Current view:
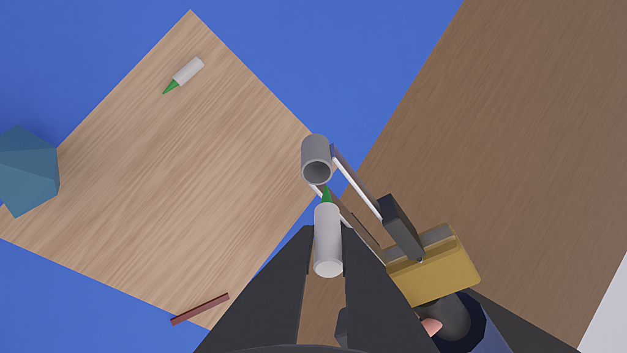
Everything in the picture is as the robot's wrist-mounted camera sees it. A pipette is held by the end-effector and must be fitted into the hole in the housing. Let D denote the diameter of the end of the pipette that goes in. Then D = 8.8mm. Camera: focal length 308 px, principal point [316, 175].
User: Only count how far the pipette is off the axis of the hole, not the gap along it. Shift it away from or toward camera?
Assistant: Toward
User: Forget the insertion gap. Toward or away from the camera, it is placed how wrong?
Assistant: Too far away from the camera
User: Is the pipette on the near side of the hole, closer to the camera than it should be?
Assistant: No
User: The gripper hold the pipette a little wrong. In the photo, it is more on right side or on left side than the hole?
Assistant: Right side
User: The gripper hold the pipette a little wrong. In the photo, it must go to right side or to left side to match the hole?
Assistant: Left side
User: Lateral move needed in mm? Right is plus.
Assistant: -4.9 mm
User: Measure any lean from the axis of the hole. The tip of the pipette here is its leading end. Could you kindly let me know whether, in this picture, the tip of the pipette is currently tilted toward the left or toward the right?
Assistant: The tip is tilted toward the right.
